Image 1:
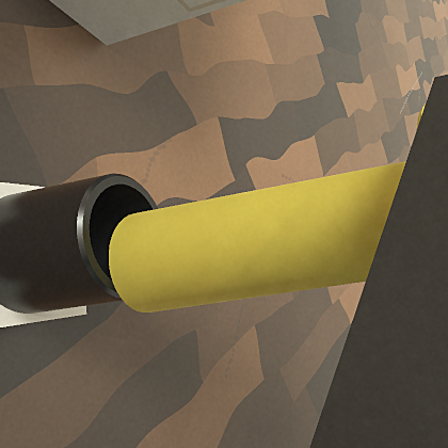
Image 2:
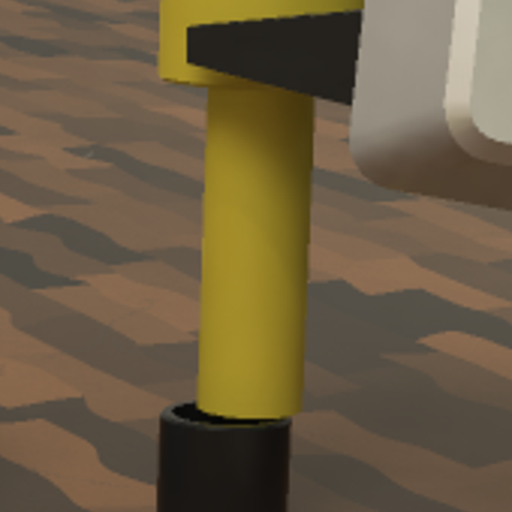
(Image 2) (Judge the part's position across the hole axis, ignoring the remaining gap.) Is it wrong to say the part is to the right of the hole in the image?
No
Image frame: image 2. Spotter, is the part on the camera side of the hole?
No
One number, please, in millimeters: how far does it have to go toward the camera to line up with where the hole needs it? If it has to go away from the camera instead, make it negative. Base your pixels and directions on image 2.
+3 mm
